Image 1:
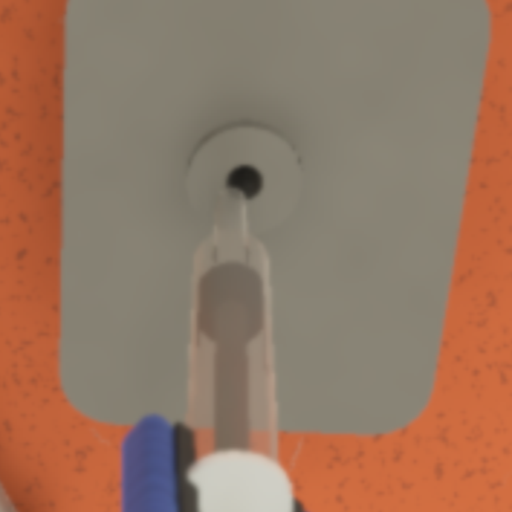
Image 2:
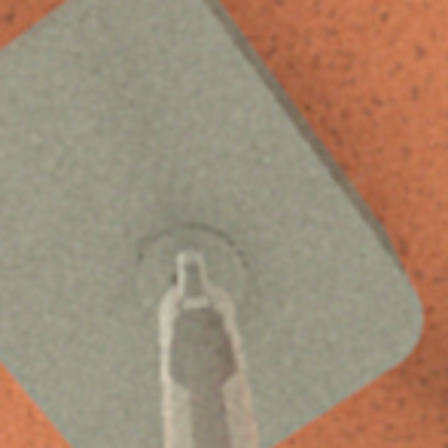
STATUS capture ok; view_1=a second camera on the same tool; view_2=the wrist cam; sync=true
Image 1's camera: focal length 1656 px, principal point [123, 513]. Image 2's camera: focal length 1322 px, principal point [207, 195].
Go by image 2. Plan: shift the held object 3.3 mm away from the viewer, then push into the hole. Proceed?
Not yet. Tilt the held object's back end 2° to the left, pivoting on its tip. Then make that move, and guide it straight in.
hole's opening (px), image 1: [244, 182]
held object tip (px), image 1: [230, 200]
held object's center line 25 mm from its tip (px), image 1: [231, 271]
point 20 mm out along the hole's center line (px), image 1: [250, 240]
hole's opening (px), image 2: [191, 281]
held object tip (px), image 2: [190, 261]
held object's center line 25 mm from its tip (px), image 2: [197, 320]
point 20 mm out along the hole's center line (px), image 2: [191, 329]
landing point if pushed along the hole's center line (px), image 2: [190, 261]
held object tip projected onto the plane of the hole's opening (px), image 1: [230, 199]
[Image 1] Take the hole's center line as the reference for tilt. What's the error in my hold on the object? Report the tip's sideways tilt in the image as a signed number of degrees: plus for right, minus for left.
2°
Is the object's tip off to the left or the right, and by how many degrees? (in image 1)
The right, 2°
